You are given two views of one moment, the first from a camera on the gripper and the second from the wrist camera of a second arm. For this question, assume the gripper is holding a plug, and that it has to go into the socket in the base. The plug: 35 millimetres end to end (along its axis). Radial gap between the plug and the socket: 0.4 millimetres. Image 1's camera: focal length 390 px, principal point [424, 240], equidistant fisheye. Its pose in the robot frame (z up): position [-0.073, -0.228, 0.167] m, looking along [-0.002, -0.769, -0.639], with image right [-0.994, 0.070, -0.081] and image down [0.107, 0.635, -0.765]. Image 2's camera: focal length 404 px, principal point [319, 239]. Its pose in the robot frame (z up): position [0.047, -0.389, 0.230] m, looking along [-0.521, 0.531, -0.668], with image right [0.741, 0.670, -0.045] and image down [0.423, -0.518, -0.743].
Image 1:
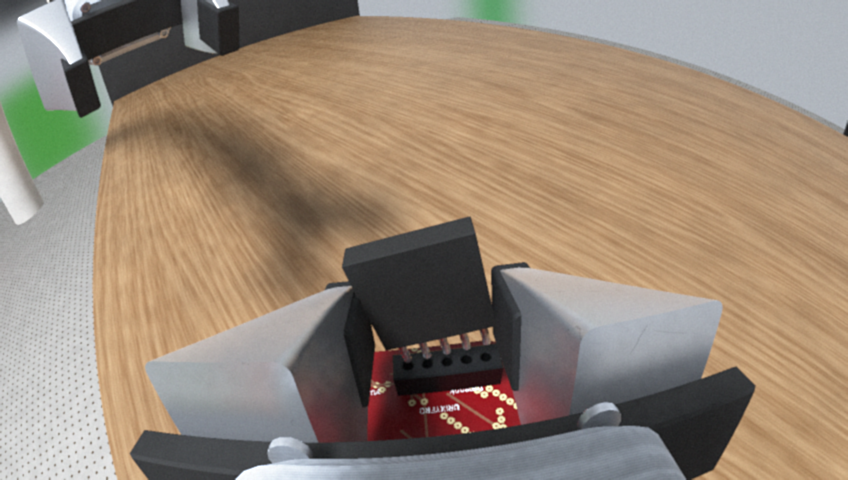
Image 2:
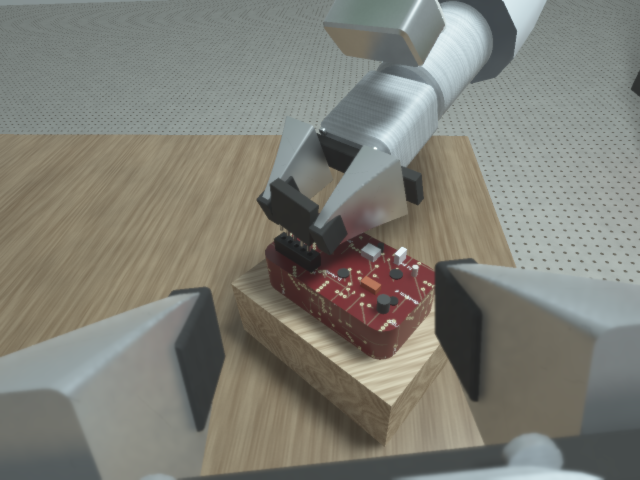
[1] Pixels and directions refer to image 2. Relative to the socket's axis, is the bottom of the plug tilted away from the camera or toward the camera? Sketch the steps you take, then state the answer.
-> If it were straight, the plug would be seen about 48° from end-on
It's seen about 37° from end-on
Its top leans 48 - 37 = 11° toward the camera, so its bottom points away from the camera
Answer: away
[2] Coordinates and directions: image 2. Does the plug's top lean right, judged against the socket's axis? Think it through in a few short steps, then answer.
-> Bottom at [295, 239]
30 mm back along its center line: [293, 201]
If it were straight, that would be at [289, 194]
The difference has a component of 3.2 px right
At about 2.07 px/mm, that's 3.2 / 2.07 = 1.5 mm
Its top leans asin(1.5 / 30) = 3° that way, so its bottom points left
Answer: yes
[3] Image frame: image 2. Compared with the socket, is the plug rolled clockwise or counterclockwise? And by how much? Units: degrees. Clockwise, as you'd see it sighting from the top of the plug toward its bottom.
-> 0°
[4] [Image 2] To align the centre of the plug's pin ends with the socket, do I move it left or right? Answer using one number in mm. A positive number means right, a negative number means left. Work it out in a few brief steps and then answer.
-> Bottom at [295, 239], socket at [296, 245]
Gap along the axis ≈ 4.3 mm
Pushed straight in, it lands at [295, 245]
Its miss has a component of 0.7 px left
Scale that way ≈ 1.84 px/mm
Offset = 0.7 / 1.84 = 0.4 mm
Answer: 0.4
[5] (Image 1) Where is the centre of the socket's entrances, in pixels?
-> [446, 361]
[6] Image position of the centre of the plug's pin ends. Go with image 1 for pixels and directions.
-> [447, 351]
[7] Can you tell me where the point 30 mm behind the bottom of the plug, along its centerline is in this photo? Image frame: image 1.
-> [413, 261]
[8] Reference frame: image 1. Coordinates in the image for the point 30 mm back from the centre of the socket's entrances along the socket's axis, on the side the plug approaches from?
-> [441, 281]
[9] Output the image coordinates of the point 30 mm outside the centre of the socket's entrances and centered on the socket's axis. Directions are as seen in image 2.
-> [291, 201]
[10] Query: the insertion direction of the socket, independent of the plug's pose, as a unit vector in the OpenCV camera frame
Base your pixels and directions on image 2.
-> [0.05, 0.74, 0.67]
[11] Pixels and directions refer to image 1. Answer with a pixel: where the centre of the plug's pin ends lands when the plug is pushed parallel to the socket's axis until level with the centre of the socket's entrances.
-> [447, 360]
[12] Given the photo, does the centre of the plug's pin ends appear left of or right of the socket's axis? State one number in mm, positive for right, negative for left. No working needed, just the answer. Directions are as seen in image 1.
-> 0.2
